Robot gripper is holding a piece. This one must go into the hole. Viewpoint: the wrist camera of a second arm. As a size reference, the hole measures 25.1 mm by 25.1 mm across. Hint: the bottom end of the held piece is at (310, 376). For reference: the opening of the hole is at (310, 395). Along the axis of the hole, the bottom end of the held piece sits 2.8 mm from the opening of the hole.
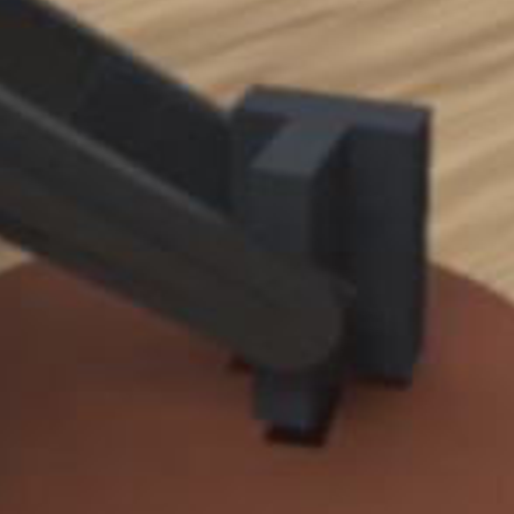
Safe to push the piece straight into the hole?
Not yet. Twist the piece 7° anticlockwise, as seen from its tail end. Then push it straight in.
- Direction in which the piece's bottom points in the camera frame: [0.02, 0.88, 0.47]
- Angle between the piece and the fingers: 57°
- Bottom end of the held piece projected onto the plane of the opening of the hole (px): (310, 394)
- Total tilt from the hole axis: 0°
